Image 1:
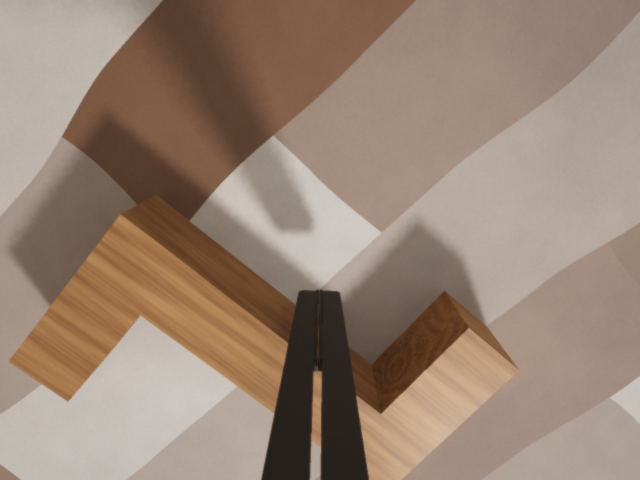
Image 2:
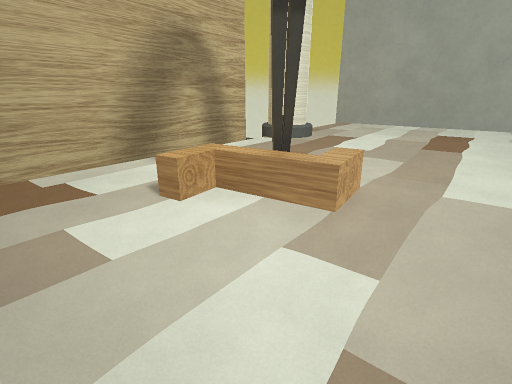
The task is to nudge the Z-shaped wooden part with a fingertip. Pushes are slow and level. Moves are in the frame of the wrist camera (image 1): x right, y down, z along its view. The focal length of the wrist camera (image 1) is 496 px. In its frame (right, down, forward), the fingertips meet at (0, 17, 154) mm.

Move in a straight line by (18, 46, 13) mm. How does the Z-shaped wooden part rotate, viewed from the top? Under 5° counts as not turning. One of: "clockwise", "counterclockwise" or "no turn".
clockwise
